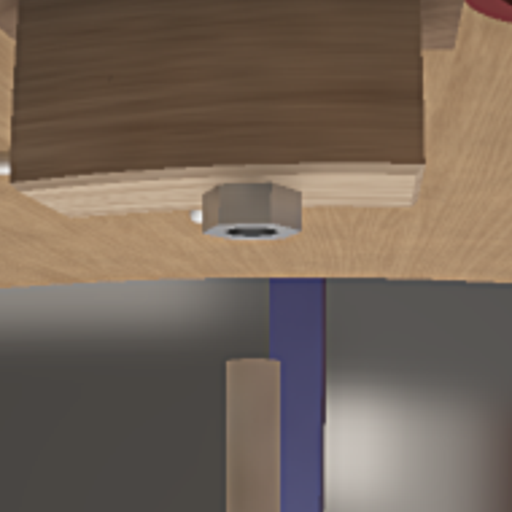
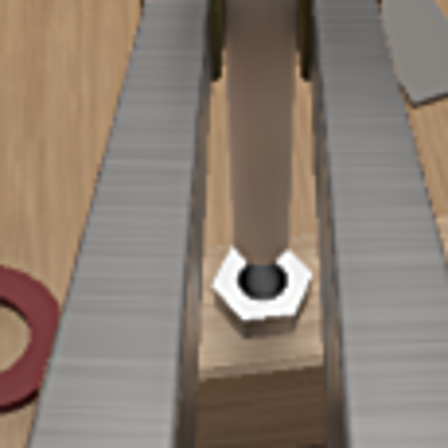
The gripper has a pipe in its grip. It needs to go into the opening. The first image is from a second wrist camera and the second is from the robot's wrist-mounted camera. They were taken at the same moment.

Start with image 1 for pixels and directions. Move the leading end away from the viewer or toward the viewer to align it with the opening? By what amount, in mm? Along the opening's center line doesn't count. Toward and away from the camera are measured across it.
away, 7.5 mm
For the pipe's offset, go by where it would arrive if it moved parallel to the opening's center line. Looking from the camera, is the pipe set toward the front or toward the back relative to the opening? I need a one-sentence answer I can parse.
It is set toward the front.
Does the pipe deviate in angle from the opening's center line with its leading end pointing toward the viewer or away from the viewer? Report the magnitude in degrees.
away, 6 degrees
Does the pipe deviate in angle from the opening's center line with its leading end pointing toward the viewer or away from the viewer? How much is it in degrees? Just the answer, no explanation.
away, 6 degrees
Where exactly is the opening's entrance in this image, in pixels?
(251, 232)
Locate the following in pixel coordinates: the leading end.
(253, 362)
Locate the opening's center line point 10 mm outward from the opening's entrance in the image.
(251, 283)
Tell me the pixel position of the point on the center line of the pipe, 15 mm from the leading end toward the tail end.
(253, 445)
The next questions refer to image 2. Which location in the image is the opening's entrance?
(262, 279)
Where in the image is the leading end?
(261, 240)
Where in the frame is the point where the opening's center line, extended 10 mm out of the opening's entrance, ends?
(262, 252)
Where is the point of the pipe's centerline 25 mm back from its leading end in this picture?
(261, 166)
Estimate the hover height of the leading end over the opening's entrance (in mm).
25.2 mm
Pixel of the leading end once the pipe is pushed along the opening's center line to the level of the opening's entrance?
(260, 313)
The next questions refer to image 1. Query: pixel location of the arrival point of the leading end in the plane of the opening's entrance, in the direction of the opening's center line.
(253, 224)
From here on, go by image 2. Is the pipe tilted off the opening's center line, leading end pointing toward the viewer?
no
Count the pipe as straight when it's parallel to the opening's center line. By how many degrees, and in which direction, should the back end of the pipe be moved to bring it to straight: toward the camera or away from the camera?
6°, away from the camera
